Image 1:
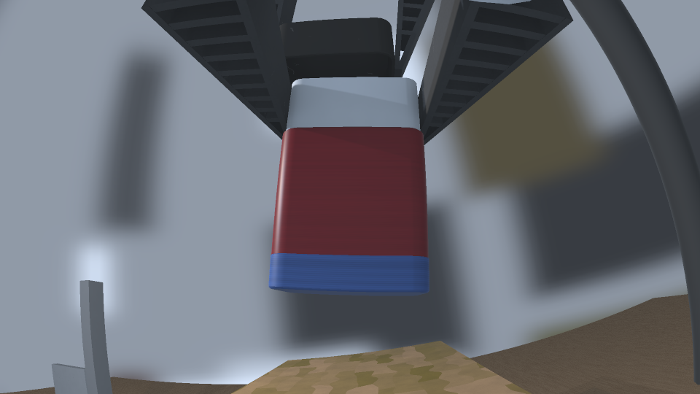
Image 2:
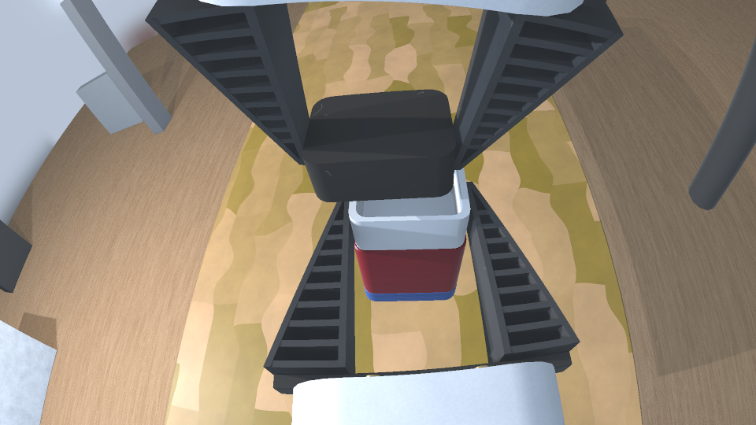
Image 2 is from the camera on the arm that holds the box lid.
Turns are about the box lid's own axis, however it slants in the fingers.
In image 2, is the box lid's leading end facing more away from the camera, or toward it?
away
